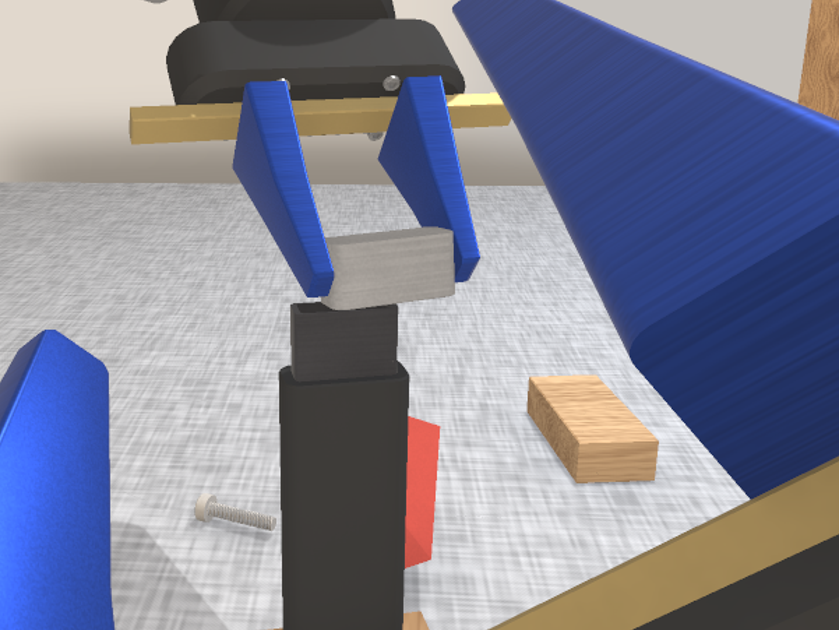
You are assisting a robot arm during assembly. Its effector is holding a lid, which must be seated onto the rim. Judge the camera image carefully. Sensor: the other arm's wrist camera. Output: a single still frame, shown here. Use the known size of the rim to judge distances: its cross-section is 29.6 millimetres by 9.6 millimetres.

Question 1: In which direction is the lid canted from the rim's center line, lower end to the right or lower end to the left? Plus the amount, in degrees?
Right, 4°

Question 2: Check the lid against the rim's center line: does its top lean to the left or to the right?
Left

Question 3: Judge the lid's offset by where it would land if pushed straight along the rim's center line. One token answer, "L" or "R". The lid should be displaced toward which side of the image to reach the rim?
L

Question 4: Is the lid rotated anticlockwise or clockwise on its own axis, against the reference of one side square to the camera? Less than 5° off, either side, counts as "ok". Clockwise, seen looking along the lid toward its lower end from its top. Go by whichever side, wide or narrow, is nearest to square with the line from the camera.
Anticlockwise

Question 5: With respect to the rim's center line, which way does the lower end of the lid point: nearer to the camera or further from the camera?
Nearer

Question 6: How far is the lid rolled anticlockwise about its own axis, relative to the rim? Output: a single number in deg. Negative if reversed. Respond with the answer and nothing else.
8

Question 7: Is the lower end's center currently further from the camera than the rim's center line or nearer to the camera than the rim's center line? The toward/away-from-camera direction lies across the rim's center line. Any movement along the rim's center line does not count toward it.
Nearer

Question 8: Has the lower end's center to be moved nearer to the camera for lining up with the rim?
No

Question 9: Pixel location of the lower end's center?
(388, 298)

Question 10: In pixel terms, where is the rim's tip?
(344, 305)

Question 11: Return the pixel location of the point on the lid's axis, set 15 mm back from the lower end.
(385, 242)

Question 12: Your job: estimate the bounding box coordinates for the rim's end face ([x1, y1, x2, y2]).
[289, 297, 399, 314]

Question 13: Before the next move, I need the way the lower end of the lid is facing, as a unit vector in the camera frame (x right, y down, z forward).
[0.06, 0.99, 0.16]

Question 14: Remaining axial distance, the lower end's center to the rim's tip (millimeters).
6.6 mm

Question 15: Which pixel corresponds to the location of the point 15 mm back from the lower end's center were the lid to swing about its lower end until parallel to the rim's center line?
(389, 243)
